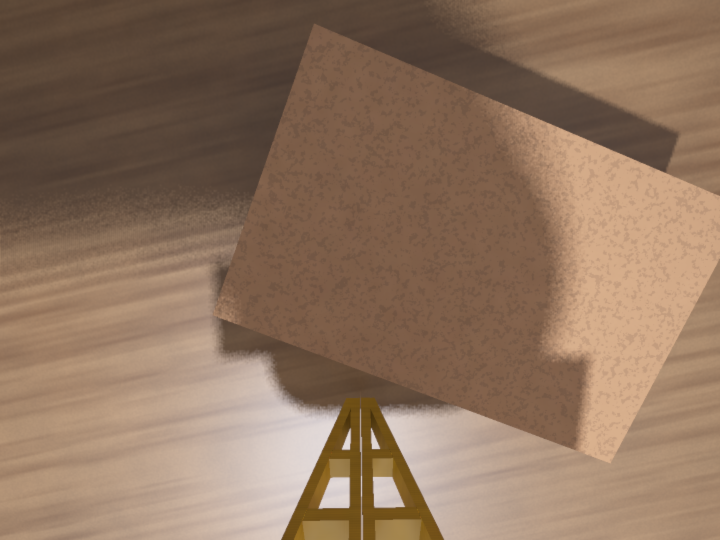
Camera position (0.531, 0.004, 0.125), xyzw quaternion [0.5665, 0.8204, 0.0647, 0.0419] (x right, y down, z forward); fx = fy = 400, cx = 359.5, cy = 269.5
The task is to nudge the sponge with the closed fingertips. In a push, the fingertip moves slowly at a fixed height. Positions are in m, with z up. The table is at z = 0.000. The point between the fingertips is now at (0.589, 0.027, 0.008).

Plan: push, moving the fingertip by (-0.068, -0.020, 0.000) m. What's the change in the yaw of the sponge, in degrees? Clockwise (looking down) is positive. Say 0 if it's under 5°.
38

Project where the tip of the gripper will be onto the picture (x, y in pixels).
(380, 176)

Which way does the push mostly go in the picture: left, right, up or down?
up

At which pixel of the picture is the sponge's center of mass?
(459, 255)

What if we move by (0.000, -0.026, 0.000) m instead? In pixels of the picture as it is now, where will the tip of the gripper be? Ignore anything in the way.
(282, 378)

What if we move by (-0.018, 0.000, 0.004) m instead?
(382, 359)
